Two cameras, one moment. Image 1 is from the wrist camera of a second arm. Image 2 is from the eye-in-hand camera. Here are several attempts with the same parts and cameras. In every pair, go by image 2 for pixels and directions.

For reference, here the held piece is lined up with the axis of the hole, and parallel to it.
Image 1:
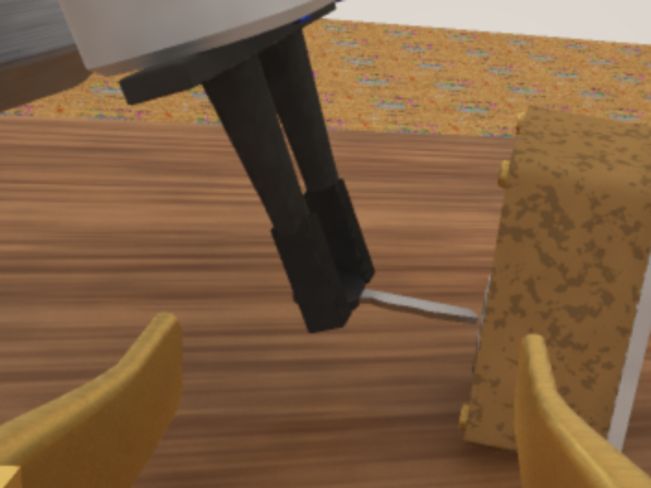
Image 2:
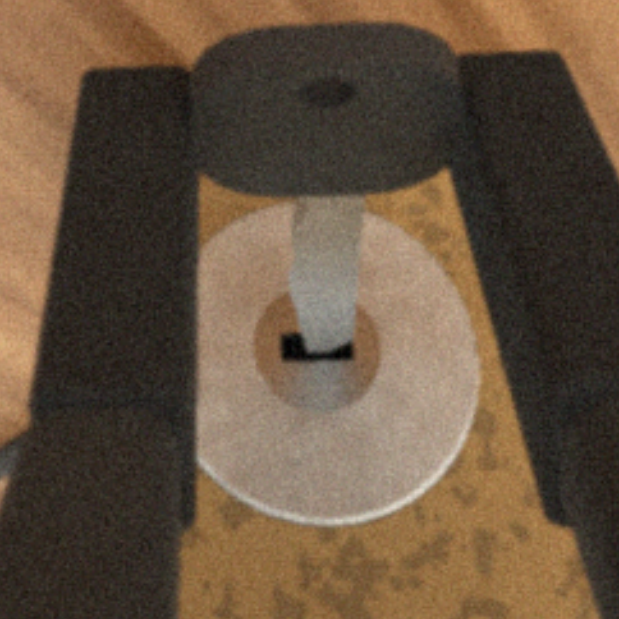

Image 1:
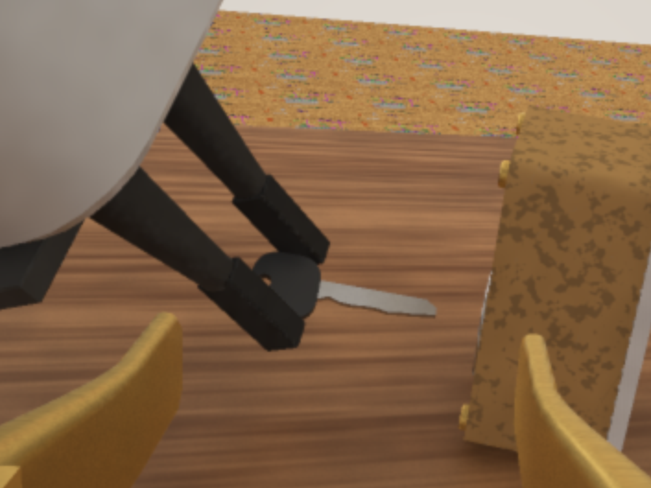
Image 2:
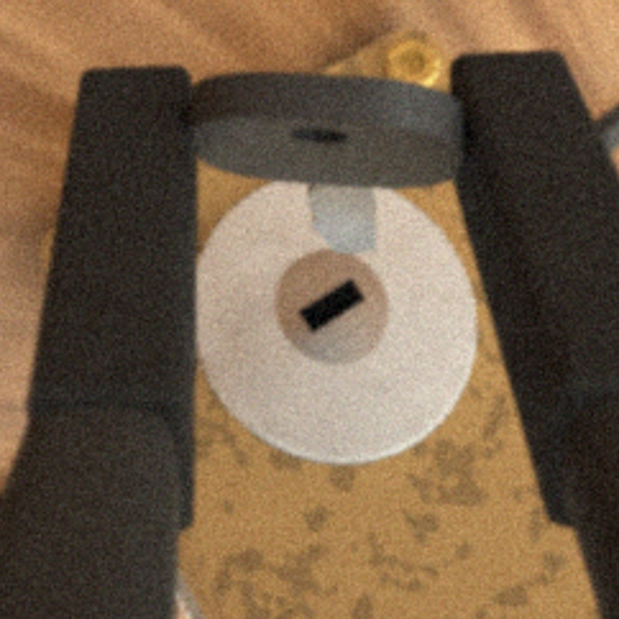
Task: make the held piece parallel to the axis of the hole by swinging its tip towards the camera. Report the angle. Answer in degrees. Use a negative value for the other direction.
12
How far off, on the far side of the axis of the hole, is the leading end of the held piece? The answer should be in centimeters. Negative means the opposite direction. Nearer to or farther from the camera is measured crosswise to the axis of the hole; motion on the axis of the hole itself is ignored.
0.2
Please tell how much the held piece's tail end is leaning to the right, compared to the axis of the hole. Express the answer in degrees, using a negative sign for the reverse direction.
-4
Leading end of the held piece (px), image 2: (344, 242)
